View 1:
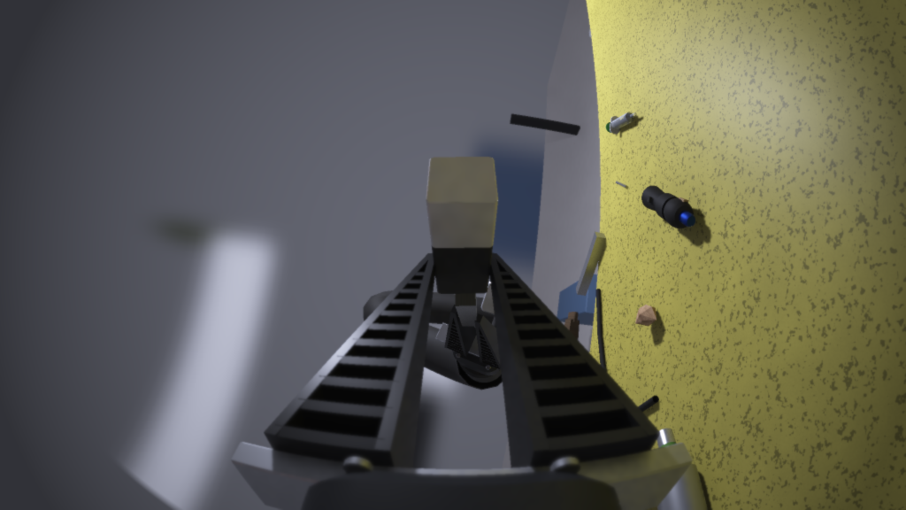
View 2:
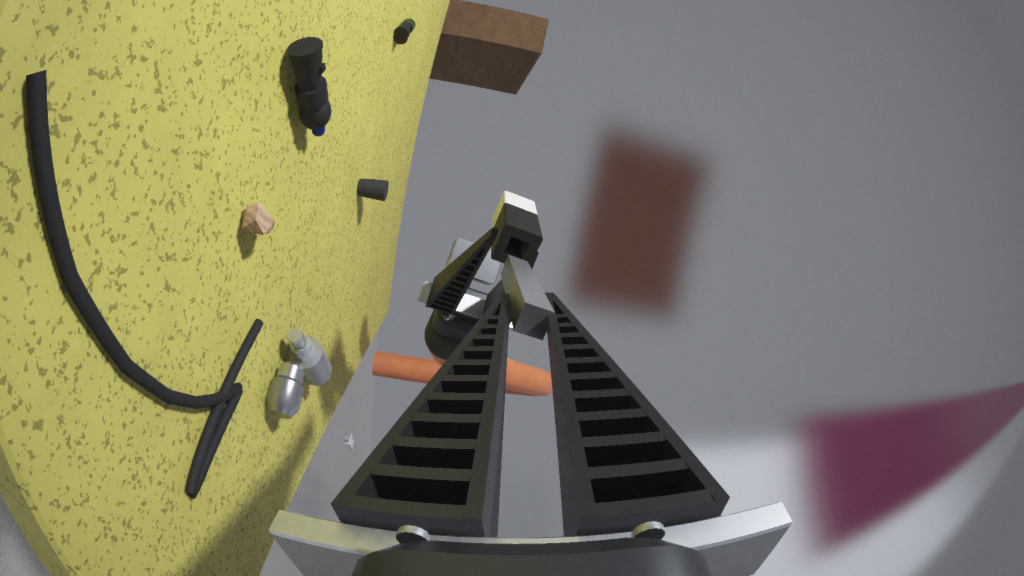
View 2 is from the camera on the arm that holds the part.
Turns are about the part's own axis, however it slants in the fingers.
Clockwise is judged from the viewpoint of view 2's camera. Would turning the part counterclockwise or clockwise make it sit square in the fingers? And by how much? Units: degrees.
23° counterclockwise
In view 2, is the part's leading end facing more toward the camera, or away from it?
away
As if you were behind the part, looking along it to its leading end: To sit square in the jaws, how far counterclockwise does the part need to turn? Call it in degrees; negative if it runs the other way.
23
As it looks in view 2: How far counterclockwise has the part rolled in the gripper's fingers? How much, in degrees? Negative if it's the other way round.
-23
